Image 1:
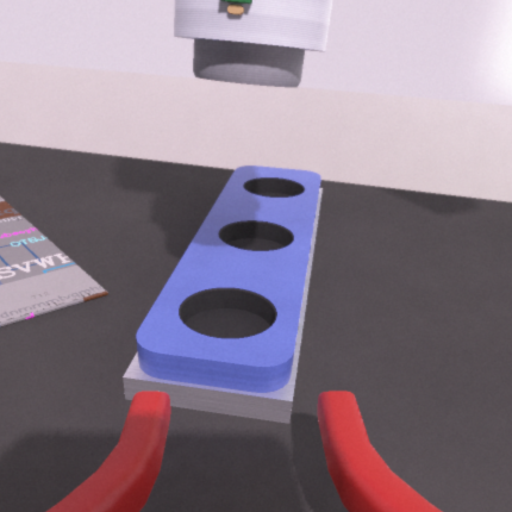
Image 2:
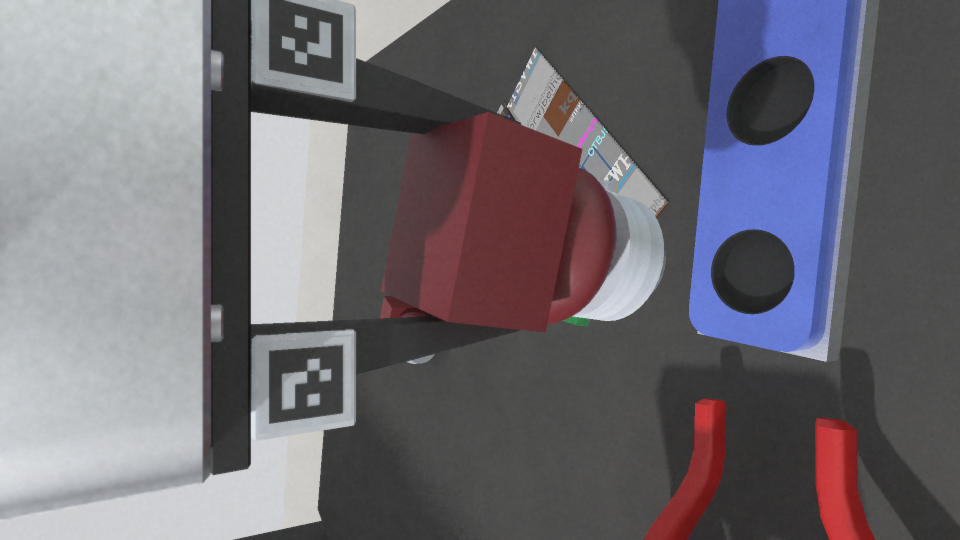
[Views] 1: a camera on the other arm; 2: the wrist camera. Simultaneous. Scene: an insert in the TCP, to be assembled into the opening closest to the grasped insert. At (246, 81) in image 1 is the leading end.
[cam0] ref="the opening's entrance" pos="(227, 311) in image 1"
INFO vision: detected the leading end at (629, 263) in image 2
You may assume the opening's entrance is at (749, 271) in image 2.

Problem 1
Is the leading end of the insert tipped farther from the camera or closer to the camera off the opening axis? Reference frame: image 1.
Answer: closer

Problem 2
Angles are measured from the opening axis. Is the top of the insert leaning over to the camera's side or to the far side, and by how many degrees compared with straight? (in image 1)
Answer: To the far side, 6 degrees.

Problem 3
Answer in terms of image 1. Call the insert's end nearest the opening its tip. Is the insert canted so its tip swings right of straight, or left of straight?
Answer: Left
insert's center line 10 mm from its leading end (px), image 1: (250, 29)
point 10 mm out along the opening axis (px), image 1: (228, 280)
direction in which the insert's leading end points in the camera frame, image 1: [-0.09, 0.86, 0.49]
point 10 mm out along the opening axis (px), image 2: (731, 270)
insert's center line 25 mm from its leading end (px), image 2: (560, 246)
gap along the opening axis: 60.1 mm
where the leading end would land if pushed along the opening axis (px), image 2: (757, 271)
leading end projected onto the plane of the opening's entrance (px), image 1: (236, 311)
